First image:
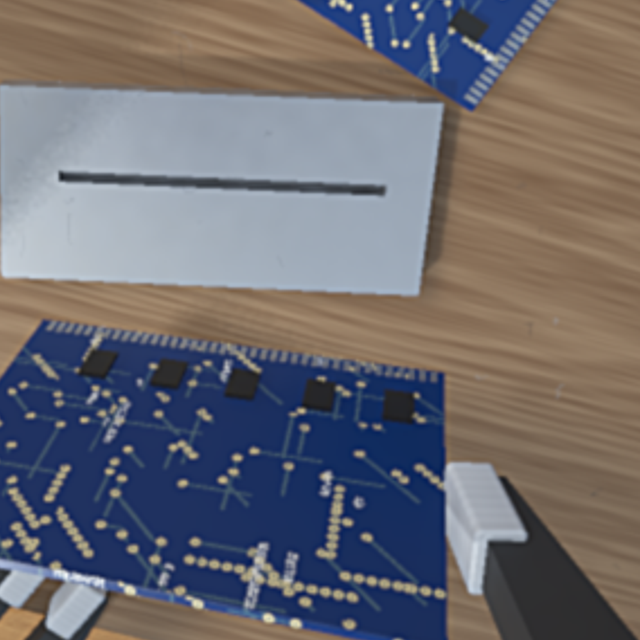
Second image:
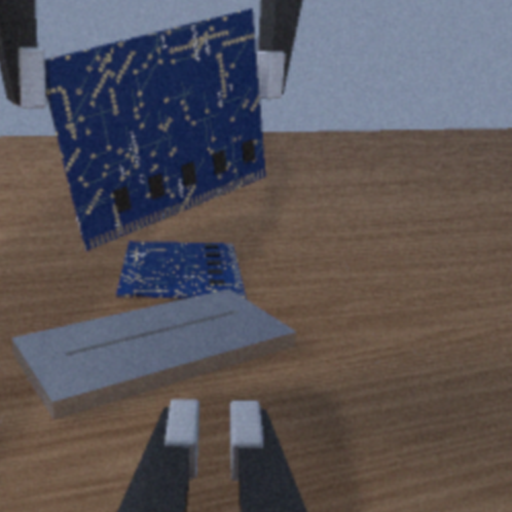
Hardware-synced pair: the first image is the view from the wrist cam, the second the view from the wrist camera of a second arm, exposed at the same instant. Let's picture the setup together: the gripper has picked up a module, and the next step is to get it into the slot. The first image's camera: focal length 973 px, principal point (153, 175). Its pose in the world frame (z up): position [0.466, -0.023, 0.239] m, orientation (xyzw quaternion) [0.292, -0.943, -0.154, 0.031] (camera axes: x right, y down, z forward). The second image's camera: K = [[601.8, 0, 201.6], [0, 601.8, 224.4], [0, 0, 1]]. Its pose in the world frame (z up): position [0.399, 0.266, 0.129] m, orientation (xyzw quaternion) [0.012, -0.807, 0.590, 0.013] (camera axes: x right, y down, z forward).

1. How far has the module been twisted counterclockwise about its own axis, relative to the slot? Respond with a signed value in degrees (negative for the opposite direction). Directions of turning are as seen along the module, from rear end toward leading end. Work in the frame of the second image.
2
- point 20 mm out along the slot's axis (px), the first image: (224, 211)
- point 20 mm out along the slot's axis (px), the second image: (159, 288)
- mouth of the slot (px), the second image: (158, 331)
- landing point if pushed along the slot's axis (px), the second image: (178, 346)
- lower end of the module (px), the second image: (182, 211)
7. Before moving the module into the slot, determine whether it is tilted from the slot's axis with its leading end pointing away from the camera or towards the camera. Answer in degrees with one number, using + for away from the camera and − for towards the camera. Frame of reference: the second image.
10
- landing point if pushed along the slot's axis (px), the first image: (223, 240)
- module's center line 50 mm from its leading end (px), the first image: (172, 516)
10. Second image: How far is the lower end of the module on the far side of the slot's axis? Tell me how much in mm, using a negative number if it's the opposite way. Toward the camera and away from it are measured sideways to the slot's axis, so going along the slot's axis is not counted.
-12.7
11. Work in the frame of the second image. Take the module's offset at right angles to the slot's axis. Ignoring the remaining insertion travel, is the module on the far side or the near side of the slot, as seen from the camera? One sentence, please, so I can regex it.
It is on the near side.
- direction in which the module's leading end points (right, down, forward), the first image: [0.26, -0.36, 0.90]
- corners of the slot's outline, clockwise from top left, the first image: (60, 171), (384, 185), (383, 196), (60, 182)
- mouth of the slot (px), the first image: (221, 183)
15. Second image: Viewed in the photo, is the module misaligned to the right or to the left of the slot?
Right
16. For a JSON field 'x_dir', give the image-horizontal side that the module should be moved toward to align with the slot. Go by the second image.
left
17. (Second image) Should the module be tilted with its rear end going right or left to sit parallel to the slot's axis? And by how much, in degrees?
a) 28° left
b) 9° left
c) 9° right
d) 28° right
c
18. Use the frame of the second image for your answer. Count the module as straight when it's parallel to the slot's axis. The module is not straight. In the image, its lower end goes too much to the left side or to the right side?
right
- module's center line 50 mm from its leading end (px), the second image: (162, 80)
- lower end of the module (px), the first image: (233, 347)
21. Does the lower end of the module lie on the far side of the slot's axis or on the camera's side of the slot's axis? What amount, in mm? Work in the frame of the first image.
far side, 15.3 mm
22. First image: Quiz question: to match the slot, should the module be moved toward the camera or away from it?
Toward it
